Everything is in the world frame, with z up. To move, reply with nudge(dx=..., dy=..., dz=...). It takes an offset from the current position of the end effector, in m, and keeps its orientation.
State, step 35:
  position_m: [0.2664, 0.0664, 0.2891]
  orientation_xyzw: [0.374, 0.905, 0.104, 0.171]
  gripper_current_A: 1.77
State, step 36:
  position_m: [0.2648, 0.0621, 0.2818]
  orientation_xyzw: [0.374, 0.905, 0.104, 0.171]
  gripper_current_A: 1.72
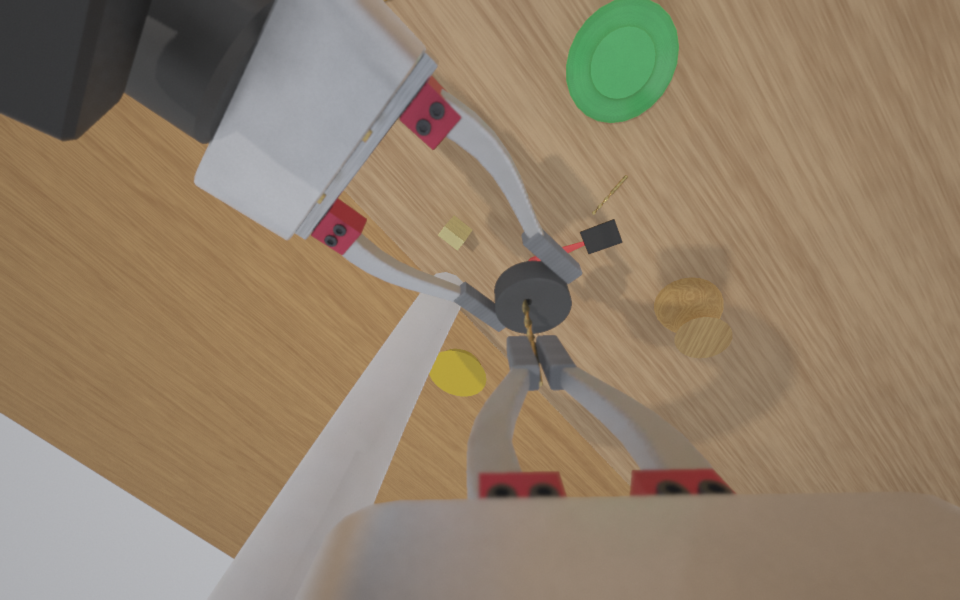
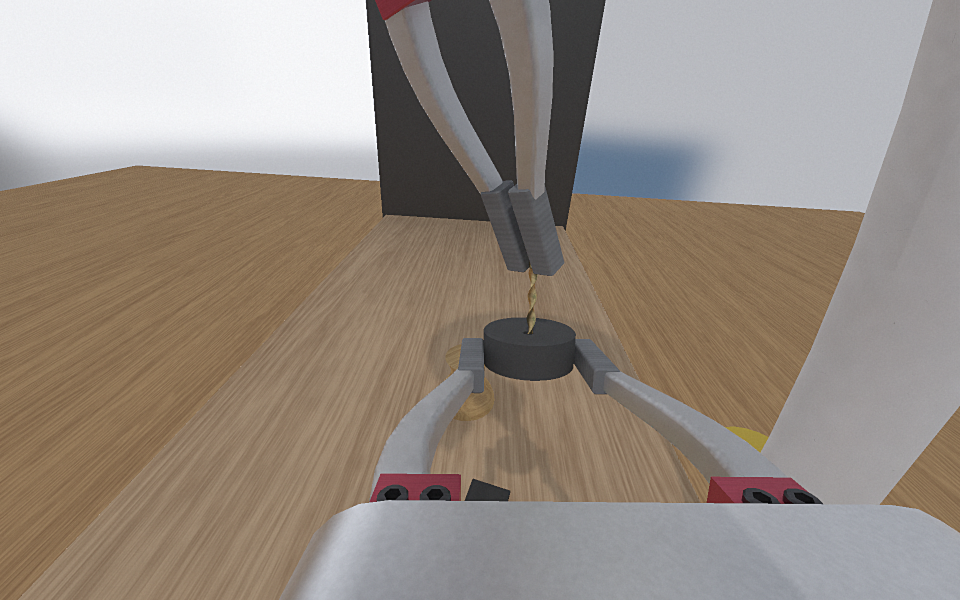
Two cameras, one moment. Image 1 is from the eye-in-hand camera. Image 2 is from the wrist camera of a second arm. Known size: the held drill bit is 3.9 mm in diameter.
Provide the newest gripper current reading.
1.72 A

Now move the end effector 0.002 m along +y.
nudge(dx=0.0000, dy=0.0020, dz=0.0000)

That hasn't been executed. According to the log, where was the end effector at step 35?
[0.2664, 0.0664, 0.2891]
